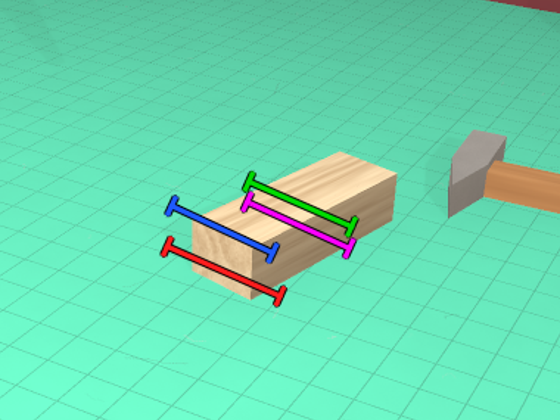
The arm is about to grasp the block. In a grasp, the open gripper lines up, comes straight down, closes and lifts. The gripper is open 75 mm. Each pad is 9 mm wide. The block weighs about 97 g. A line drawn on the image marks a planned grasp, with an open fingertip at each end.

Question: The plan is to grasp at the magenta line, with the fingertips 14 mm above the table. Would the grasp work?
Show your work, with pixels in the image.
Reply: Open fingertips: (247, 201) and (349, 248)
Way in: clear.
The fingers overlap it by 17 mm from their tips.
Width at the pads: 41 mm
Once gripped, the pads press on it head-on.
Weight: about 97 g
Center of mass: (298, 220), 3 mm horizontally from the middle of where it's gripped
The pads can hold that.
Answer: Yes.
